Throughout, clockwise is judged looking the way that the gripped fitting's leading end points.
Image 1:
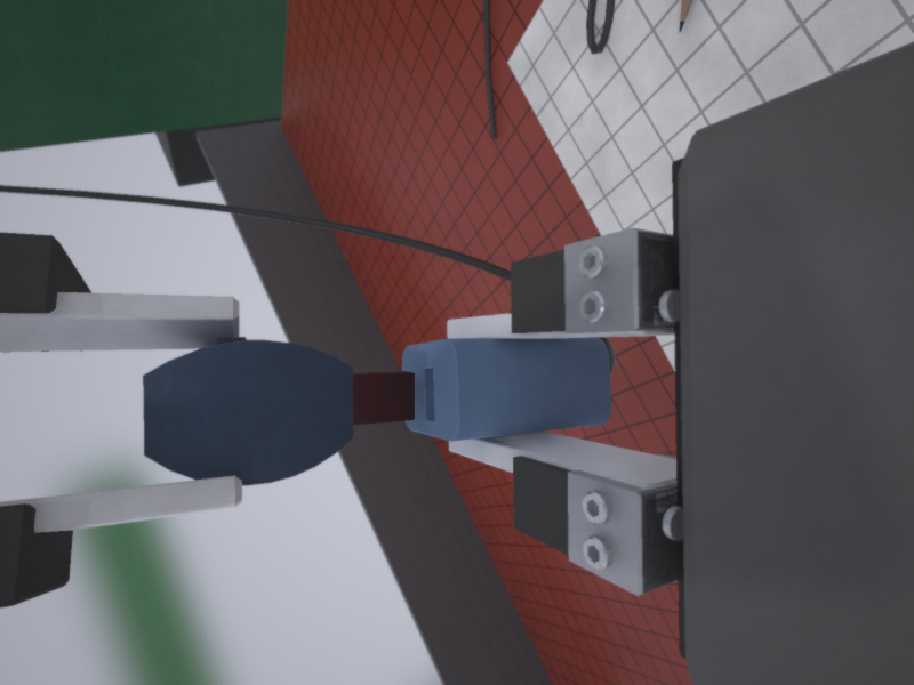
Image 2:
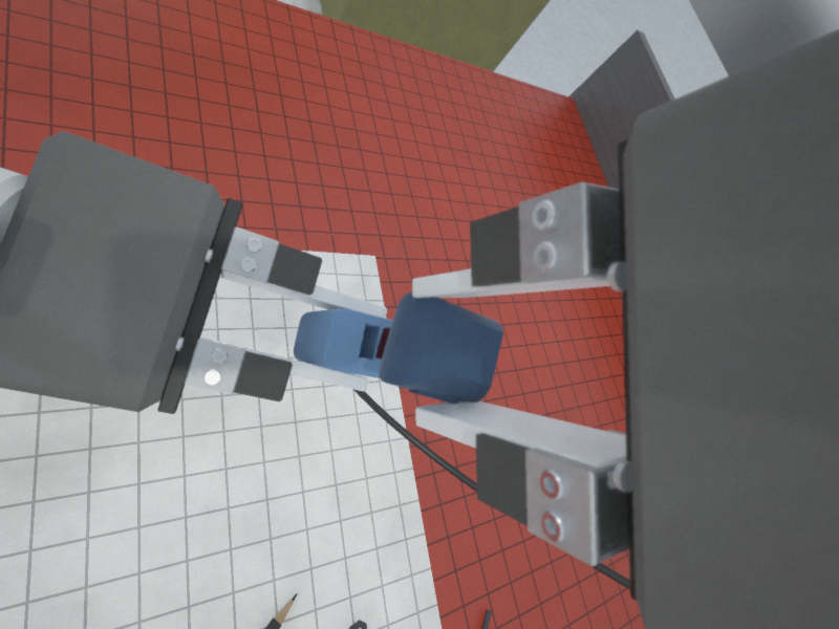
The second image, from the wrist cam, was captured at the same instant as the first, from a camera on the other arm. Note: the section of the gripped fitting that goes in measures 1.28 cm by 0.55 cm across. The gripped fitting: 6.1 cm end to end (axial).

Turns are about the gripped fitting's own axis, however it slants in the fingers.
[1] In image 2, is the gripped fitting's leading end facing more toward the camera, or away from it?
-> away
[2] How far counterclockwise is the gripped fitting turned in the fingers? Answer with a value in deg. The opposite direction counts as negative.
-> -19
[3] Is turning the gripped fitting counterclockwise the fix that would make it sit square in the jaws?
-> yes
